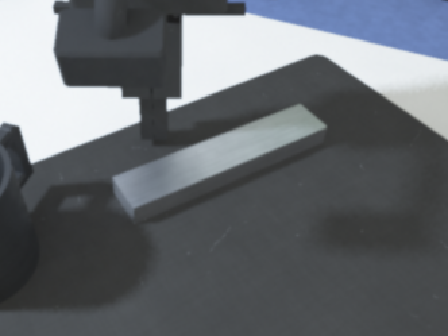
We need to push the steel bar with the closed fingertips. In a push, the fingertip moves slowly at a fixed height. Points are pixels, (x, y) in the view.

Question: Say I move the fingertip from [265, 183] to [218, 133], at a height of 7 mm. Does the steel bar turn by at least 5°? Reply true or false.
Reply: true
